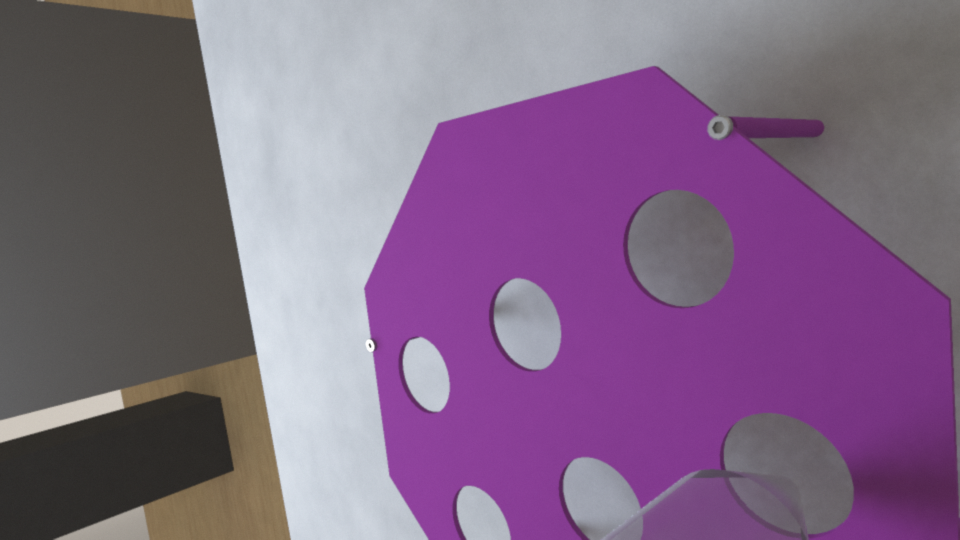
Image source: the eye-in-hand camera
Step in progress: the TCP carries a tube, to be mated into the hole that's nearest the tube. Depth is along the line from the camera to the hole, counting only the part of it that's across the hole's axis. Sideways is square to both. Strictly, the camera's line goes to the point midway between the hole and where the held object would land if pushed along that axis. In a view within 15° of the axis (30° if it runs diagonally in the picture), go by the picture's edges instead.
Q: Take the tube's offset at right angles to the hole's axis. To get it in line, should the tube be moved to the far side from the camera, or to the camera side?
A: To the far side from the camera, 1.4 mm.
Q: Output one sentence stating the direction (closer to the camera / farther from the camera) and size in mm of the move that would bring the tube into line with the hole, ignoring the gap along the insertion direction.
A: Move it 1.4 mm farther from the camera.
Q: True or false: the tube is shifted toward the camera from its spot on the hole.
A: True
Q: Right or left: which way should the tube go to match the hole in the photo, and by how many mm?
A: Left, 2.3 mm
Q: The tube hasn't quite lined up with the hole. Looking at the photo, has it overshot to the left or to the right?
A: It has overshot to the right.
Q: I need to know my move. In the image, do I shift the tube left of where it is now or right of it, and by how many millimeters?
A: Left of it, 2.3 mm
